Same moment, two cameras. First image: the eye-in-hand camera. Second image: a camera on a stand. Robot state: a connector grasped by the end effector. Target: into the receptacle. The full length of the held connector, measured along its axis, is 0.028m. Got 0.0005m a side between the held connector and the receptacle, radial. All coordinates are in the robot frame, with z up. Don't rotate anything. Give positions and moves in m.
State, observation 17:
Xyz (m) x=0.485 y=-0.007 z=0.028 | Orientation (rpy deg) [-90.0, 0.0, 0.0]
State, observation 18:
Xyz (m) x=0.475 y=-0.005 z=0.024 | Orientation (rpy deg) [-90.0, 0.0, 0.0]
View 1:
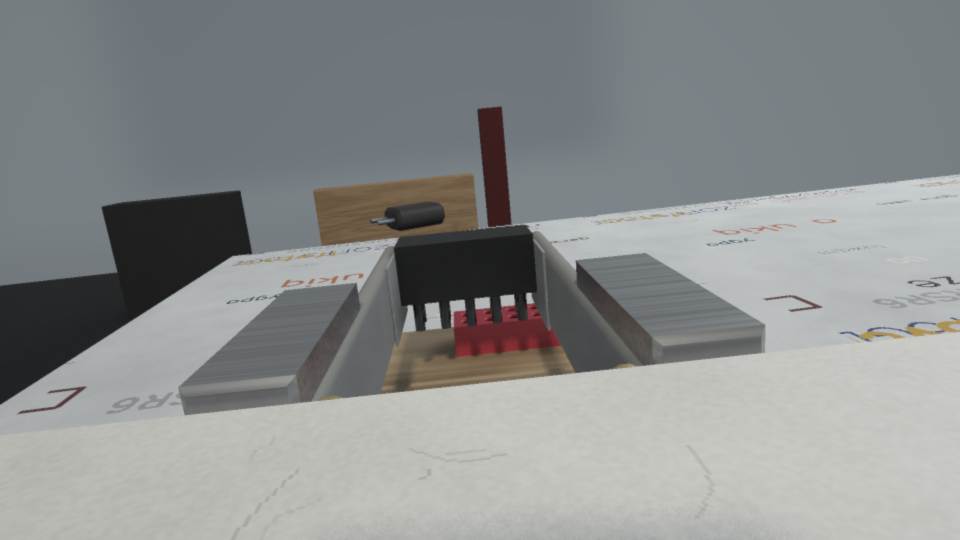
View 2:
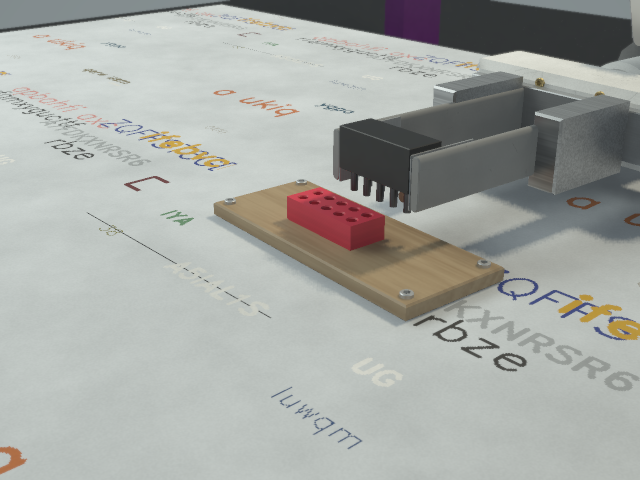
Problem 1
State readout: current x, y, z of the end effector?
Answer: x=0.475 y=-0.005 z=0.024
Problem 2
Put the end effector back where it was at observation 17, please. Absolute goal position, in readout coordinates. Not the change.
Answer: x=0.485 y=-0.007 z=0.028
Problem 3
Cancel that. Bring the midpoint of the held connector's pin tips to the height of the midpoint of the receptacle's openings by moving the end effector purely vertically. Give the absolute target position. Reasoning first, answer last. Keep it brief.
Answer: Now at x=0.475 y=-0.005 z=0.024
Move by x=0.000 y=0.000 z=-0.004
x: 0.475 + 0.000 = 0.475
y: -0.005 + 0.000 = -0.005
z: 0.024 - 0.004 = 0.020
Final answer: x=0.475 y=-0.005 z=0.020
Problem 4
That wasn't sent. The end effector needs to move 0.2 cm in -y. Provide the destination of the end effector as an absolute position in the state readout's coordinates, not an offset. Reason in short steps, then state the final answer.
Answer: Now at x=0.475 y=-0.005 z=0.024
Move by x=0.000 y=-0.002 z=0.000
x: 0.475 + 0.000 = 0.475
y: -0.005 - 0.002 = -0.007
z: 0.024 + 0.000 = 0.024
Final answer: x=0.475 y=-0.007 z=0.024
